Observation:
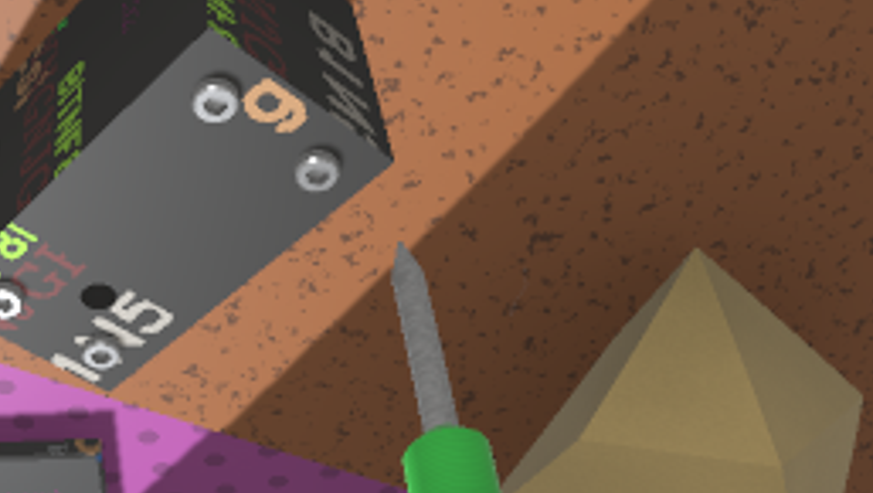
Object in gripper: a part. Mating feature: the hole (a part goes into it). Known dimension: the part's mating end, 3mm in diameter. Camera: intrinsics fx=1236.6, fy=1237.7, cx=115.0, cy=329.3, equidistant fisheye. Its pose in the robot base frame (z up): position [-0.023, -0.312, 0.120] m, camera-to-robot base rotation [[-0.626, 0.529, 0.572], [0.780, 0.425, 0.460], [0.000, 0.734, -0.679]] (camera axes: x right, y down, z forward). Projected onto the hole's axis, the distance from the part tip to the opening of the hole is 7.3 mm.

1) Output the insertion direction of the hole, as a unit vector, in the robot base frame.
[0.00, 0.00, -1.00]
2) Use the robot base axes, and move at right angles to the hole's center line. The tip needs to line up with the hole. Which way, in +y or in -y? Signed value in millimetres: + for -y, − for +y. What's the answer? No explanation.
13.0
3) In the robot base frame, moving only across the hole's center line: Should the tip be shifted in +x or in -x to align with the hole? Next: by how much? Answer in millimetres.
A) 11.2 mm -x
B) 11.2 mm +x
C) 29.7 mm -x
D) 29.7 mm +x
D
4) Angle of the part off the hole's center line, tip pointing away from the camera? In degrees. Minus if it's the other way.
0
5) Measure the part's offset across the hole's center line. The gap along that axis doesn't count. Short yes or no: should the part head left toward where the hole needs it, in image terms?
Yes
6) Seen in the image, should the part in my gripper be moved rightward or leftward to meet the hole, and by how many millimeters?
Leftward, 30.6 mm
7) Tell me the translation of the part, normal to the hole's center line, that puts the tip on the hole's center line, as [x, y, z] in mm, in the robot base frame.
[29.7, -13.0, 0.0]
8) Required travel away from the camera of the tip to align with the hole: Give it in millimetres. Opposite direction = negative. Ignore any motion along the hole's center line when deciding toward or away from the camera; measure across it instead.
10.7
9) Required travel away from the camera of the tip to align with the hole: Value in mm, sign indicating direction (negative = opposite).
10.7
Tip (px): (399,242)
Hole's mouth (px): (98,297)
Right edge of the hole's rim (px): (117,295)
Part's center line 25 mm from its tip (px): (446,453)
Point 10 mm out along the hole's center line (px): (98,368)
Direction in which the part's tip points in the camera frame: [0.00, -0.73, 0.68]
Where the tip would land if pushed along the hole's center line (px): (387,192)
